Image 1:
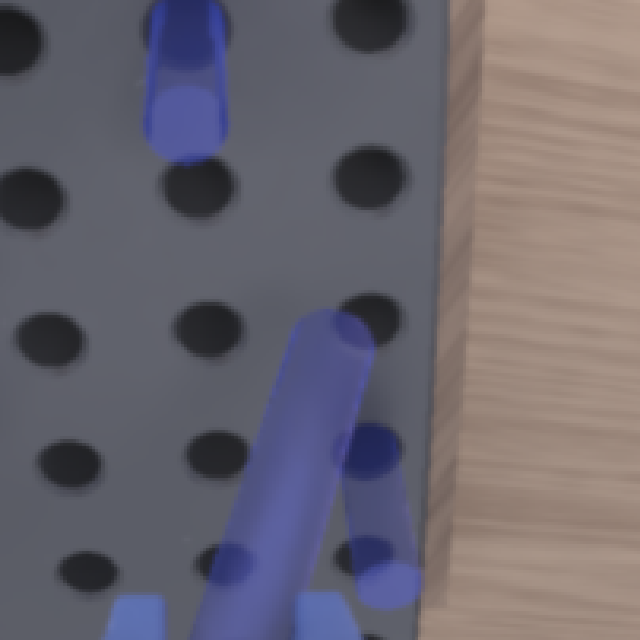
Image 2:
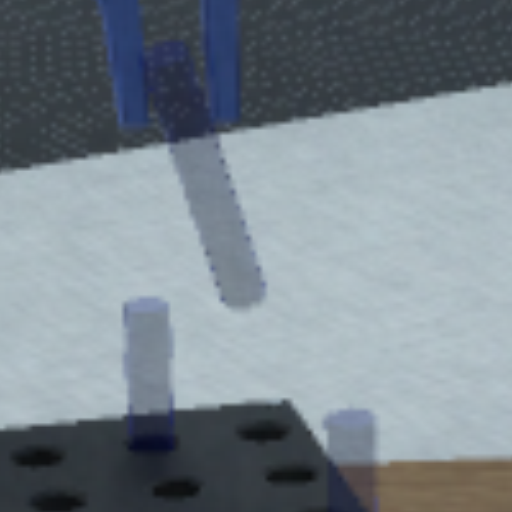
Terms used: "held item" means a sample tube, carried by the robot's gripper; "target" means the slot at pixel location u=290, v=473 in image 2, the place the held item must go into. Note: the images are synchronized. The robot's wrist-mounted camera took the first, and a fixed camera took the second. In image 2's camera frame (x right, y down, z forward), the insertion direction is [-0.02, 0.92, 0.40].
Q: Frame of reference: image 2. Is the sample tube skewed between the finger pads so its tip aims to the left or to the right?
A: right

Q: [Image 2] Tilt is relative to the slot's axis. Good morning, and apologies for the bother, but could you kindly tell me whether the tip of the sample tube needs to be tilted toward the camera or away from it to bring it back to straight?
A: Toward

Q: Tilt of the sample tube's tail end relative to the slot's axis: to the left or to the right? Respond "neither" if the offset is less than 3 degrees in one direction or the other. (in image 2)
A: left

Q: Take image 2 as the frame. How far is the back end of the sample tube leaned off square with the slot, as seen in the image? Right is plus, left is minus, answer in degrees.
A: -14°

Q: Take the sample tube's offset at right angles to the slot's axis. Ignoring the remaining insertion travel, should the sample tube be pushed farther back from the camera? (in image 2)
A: Yes.

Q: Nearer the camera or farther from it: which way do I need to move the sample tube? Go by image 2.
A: Farther from it.
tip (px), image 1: (334, 337)
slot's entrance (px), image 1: (370, 182)
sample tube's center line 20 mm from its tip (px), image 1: (300, 449)
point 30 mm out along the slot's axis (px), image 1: (394, 278)
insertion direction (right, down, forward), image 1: [-0.03, -0.70, 0.72]
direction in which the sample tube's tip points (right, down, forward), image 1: [0.26, -0.80, 0.55]
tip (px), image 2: (244, 297)
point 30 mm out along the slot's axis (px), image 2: (288, 353)
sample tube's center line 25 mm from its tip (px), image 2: (214, 206)
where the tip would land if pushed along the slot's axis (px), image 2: (249, 477)
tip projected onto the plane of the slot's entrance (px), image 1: (309, 183)
